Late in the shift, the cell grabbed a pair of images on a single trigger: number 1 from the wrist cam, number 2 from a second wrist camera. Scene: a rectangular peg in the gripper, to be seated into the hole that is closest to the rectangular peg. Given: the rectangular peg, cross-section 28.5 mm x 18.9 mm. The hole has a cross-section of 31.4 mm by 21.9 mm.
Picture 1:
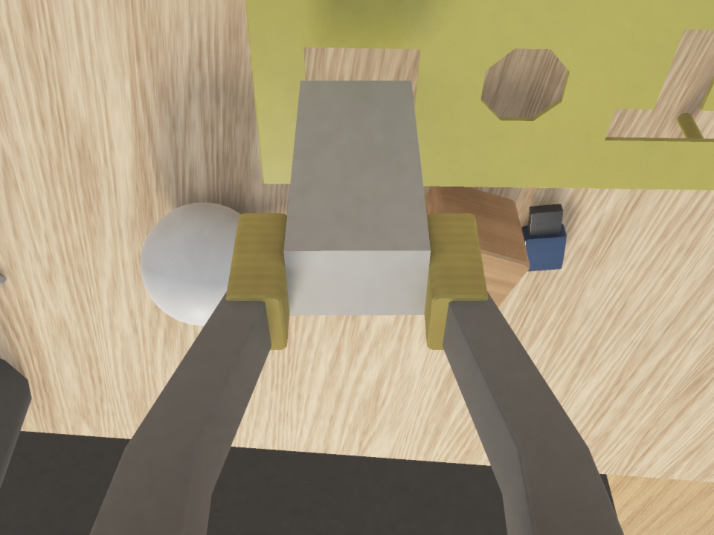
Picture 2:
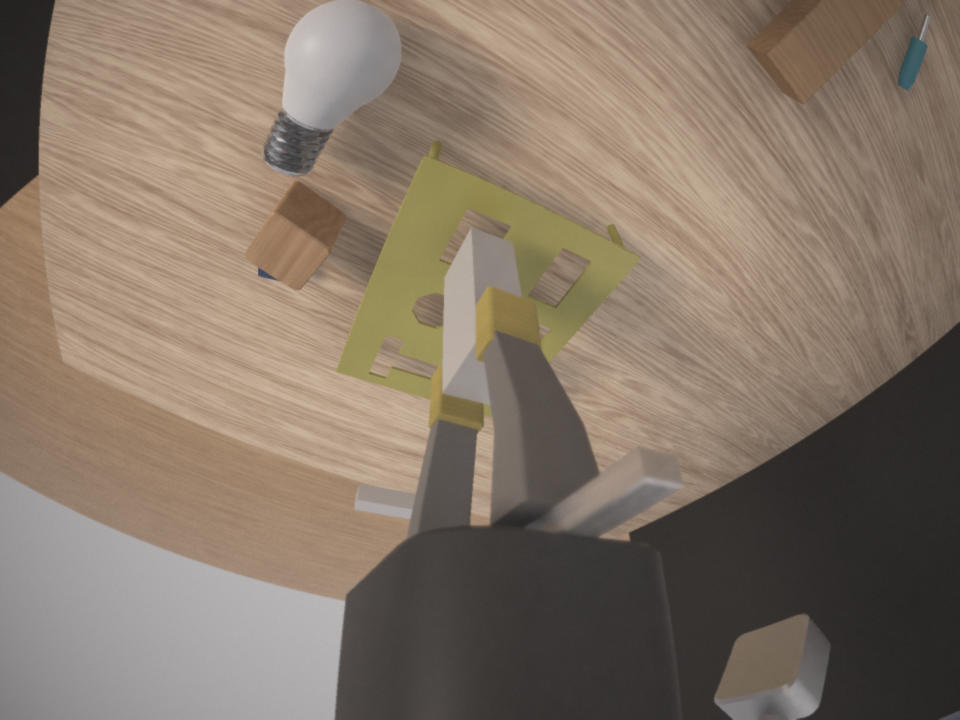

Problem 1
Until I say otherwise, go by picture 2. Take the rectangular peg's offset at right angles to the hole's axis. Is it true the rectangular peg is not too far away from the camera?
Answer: Yes
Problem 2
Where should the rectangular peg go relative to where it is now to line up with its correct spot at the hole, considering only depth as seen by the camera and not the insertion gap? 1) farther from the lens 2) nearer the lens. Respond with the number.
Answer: 1
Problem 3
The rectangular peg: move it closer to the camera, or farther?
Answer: Farther
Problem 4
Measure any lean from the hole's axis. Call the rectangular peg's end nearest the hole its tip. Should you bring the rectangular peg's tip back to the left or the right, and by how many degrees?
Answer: The right, 2°
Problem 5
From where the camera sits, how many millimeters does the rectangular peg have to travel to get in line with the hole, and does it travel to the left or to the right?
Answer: 1.2 mm, to the left
